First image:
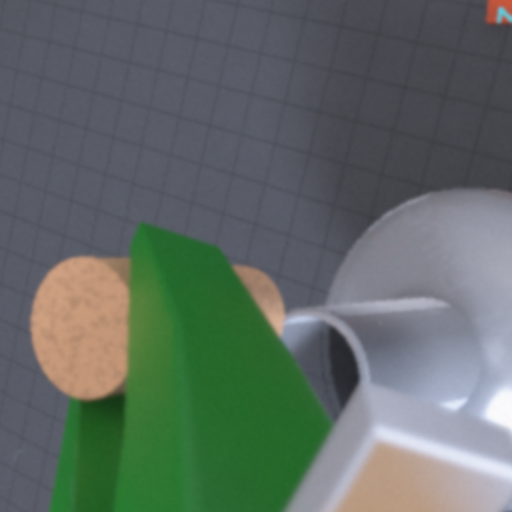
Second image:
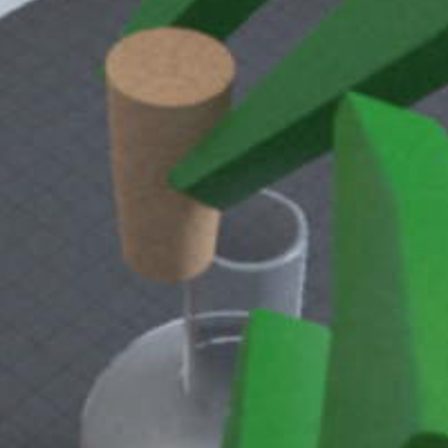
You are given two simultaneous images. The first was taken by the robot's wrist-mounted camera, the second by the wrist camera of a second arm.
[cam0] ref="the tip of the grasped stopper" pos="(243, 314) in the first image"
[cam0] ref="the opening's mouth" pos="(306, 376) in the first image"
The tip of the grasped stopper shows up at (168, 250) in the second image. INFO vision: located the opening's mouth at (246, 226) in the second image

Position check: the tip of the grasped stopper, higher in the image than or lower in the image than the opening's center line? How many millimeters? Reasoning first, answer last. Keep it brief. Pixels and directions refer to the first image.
Tip at (243, 314), opening at (306, 376)
Gap along the axis ≈ 0.2 mm
Pushed straight in, it lands at (244, 314)
Its miss has a component of 69.4 px toward the top of the picture
Scale that way ≈ 6.21 px/mm
Offset = 69.4 / 6.21 = 11.2 mm
=> Higher, 11.2 mm
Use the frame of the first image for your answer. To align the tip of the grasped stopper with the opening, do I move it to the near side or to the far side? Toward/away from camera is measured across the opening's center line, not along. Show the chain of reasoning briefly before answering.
The first image: tip at (243, 314), opening at (306, 376)
The second image: tip at (168, 250), opening at (246, 226)
Let g be the gap along the axis, d the offset away from the first image's camera, and s the offset downward in the first image
s ≈ -11.2 mm
In the first image it looks 8.4 mm out along the axis: 0.53 g + 0.85 d + 0.04 s = 8.4
In the second image it looks -4.9 mm out along the axis: 0.73 g - 0.66 d - 0.17 s = -4.9
Solving: g = 0.1 mm, d = 10.4 mm
=> Near side
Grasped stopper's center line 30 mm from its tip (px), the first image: (127, 324)
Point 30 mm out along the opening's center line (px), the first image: (193, 394)
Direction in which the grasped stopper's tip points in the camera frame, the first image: [0.63, -0.04, 0.77]
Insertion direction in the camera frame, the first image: [0.64, -0.04, 0.77]
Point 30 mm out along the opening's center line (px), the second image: (254, 92)
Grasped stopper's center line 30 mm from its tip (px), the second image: (169, 115)
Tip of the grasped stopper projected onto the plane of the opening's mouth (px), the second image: (168, 251)
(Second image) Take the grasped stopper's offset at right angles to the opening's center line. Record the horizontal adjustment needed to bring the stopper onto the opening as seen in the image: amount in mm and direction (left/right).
13.7 mm right
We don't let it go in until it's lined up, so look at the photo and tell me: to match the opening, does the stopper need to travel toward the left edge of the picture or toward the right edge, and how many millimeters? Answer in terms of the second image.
Toward the right edge, 13.7 mm
